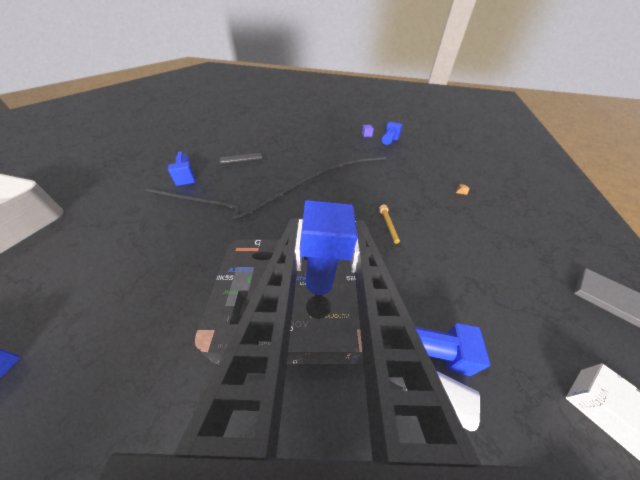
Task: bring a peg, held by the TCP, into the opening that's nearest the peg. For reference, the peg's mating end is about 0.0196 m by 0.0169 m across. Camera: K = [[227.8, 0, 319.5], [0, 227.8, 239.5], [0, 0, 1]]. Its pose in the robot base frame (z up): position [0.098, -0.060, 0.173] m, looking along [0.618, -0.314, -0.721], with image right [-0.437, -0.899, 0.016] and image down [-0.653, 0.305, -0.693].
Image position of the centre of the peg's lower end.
(319, 283)
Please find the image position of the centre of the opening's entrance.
(318, 306)
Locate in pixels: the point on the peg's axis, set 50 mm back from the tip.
(329, 219)
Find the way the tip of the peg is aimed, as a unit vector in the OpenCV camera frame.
[-0.10, 0.71, 0.69]
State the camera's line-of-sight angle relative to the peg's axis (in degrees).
35°
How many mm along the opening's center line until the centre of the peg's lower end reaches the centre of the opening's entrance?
30.0 mm
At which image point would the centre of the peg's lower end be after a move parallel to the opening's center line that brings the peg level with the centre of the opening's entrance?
(318, 306)
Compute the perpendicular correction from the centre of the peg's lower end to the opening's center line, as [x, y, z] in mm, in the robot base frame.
[0.1, -0.2, 0.0]
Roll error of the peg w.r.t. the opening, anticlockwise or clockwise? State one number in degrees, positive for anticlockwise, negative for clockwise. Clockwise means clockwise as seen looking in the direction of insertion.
-2
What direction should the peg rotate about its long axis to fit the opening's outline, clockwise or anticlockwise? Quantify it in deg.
Anticlockwise, 2°
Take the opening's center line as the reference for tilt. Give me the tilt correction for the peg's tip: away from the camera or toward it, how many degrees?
Away from the camera, 2°
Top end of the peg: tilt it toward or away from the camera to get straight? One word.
toward
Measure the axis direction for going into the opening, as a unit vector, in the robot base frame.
[0.00, 0.00, -1.00]
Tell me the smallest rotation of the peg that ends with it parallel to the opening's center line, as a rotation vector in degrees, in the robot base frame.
[-5, 0, 0]
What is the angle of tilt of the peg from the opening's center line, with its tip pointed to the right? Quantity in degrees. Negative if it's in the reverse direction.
-5
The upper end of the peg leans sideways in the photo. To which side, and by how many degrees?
Right, 5°
